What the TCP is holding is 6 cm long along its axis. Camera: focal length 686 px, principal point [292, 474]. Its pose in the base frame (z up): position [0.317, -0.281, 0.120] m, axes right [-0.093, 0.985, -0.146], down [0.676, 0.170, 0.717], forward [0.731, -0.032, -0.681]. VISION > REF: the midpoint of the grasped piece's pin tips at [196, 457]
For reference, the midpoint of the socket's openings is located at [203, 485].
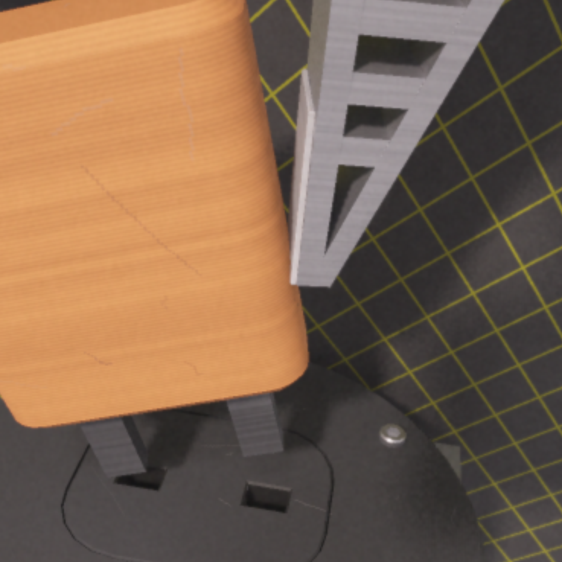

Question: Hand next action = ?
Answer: Swing the grasped piece's back end 15 degrees to the right and 3 degrees nearer to the camera, pivoting on its leading end. Twist it 11 degrees clockwise, as seen from its back end. Move the grasped piece 1.2 mm to the right and 2.8 mm further from the camera. Then slide it straight in.
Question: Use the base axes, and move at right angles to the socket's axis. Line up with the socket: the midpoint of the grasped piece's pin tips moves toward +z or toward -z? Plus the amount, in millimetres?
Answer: -z, 3.0 mm
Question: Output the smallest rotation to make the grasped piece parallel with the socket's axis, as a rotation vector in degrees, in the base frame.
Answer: [0, -1, -15]
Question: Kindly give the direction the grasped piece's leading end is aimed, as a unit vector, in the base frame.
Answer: [0.97, 0.26, -0.02]
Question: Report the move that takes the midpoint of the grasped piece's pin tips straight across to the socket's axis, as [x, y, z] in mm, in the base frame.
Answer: [0.0, 0.5, -3.0]
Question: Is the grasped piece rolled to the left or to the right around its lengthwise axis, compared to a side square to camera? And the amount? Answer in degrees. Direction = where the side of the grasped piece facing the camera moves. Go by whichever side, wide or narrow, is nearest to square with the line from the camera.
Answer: Left, 17 degrees
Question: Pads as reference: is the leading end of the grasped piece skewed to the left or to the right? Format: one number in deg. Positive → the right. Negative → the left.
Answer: 15
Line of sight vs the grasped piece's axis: 48 degrees
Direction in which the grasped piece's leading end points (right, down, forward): [0.17, 0.68, 0.71]
